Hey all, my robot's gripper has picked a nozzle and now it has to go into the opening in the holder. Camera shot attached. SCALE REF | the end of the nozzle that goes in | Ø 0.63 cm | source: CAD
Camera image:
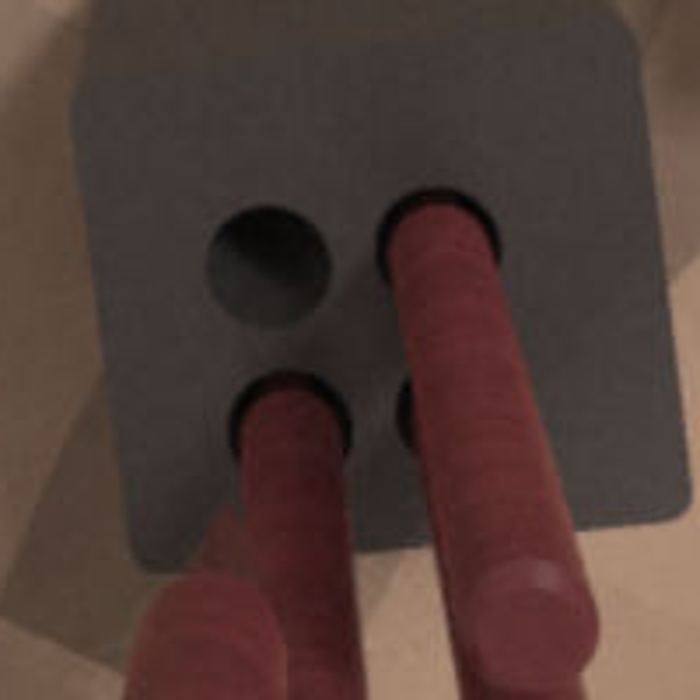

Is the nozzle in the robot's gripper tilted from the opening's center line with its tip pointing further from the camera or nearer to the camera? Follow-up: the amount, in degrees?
16 degrees further
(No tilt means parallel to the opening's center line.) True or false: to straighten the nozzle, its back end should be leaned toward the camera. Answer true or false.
false
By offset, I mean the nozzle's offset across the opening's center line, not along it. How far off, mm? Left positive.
3 mm
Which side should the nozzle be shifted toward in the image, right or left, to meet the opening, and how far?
Right, 3 mm
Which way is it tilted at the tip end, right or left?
right
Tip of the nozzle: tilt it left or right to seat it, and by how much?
Left by 2°
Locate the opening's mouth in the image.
(268, 267)
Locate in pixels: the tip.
(228, 515)
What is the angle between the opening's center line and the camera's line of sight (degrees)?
27
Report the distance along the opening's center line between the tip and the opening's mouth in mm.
32 mm
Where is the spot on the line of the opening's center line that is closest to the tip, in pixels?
(281, 516)
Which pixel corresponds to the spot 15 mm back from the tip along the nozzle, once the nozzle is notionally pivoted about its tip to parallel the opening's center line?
(229, 682)
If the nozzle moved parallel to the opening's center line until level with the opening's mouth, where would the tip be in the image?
(226, 266)
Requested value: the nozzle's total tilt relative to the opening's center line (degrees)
16
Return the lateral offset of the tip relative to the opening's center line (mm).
3
